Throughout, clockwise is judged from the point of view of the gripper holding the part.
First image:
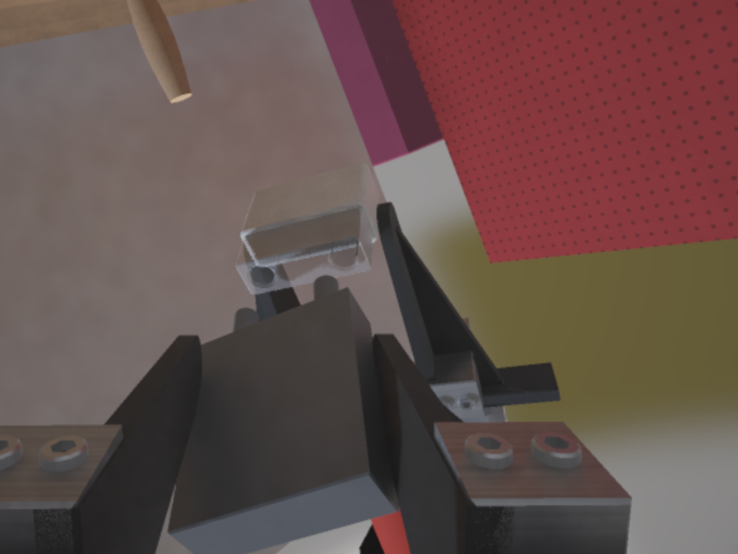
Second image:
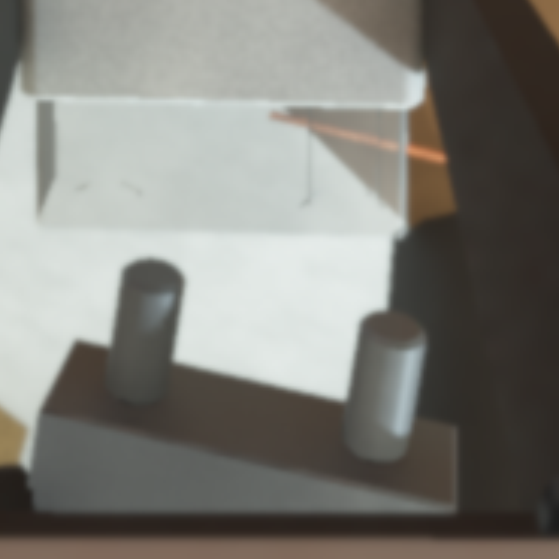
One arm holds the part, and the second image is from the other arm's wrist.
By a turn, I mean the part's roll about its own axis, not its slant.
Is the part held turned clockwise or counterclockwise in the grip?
Counterclockwise
